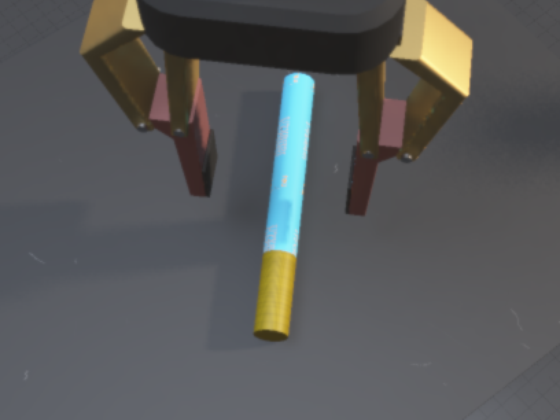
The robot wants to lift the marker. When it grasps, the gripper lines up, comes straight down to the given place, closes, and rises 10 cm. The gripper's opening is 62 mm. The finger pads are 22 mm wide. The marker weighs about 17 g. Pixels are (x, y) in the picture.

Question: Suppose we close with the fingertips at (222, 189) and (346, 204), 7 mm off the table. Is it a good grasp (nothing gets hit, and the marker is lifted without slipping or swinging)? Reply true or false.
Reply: true
